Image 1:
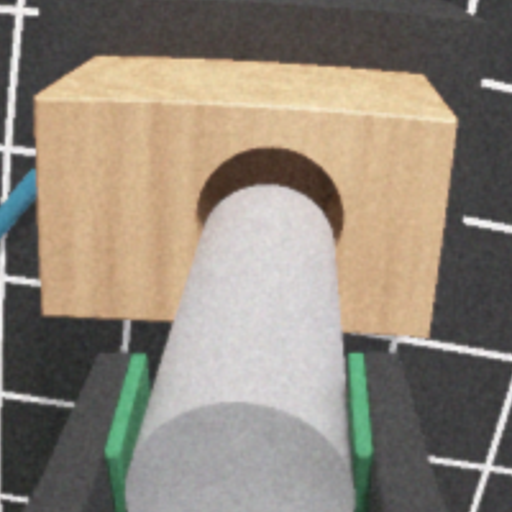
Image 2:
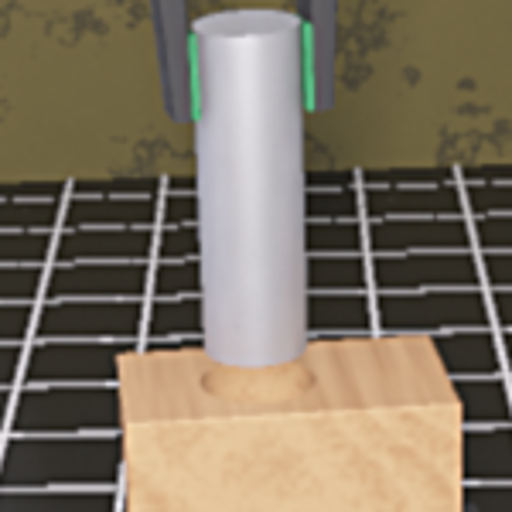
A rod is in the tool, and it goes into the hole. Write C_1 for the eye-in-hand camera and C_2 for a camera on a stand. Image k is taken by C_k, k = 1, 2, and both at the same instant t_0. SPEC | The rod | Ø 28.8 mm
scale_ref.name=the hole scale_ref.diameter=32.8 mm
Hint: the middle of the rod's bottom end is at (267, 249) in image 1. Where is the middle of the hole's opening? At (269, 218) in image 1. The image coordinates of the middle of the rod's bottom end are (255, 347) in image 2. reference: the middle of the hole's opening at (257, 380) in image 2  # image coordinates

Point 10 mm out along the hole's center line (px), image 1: (268, 232)
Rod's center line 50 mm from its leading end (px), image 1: (255, 349)
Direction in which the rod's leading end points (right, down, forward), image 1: [0.00, -0.51, 0.86]
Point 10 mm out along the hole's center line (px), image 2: (256, 348)
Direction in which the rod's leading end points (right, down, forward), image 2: [0.09, 0.92, 0.38]
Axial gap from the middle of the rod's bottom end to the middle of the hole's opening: 8 mm
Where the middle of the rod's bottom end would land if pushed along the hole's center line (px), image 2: (256, 374)
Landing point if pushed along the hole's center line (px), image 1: (268, 237)
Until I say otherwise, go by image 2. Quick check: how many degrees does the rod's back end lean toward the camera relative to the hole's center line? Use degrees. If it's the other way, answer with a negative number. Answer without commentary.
0
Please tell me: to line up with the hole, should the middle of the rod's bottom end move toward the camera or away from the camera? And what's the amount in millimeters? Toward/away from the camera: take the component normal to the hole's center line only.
Toward, 4 mm
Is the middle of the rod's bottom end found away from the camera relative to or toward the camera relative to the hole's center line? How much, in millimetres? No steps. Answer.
Away, 4 mm
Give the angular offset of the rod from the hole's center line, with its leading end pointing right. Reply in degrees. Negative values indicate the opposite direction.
0
